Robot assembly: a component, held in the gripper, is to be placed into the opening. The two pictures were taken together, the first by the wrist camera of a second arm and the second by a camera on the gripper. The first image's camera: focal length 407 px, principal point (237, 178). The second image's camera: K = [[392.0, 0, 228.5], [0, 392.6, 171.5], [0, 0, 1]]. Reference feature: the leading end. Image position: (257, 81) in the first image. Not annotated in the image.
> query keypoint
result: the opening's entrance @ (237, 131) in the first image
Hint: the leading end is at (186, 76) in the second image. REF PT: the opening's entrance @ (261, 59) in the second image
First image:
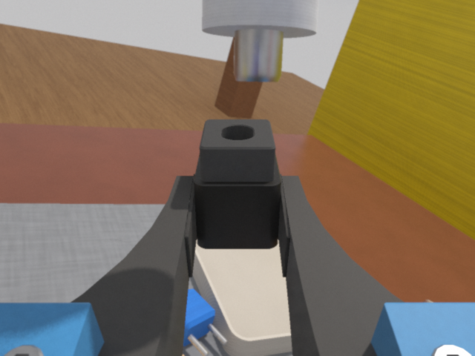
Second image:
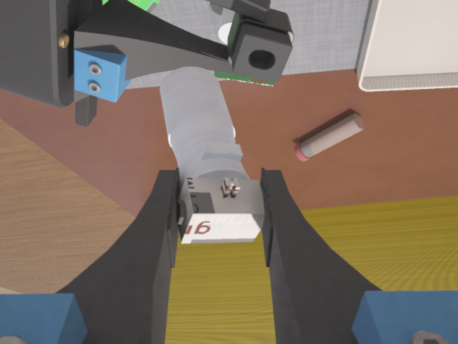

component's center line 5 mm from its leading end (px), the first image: (258, 45)
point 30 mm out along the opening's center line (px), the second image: (269, 110)
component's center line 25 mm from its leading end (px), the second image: (200, 130)
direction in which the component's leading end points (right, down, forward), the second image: [-0.22, -0.75, 0.63]
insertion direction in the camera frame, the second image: [-0.02, -0.71, 0.71]
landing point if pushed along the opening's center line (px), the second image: (189, 49)
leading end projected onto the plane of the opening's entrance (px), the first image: (254, 185)
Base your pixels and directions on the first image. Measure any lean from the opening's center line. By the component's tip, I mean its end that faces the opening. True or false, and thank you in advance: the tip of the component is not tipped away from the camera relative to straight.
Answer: True
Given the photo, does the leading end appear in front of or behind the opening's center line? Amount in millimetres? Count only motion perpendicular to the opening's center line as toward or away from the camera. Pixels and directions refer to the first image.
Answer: 25 mm in front
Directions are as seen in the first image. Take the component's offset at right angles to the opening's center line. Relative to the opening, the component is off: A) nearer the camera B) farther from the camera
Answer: A
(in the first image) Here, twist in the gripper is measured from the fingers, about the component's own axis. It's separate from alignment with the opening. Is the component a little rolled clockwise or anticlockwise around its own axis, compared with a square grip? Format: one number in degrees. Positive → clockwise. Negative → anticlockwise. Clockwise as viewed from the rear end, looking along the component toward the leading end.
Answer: +17
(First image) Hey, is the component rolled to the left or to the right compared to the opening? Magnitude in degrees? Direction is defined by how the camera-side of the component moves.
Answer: 2 degrees left
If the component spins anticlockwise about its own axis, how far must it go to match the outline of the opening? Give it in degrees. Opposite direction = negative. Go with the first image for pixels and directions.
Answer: +2
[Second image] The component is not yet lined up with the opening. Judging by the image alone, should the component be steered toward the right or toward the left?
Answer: Toward the right
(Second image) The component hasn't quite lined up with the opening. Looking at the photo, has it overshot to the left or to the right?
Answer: It has overshot to the left.
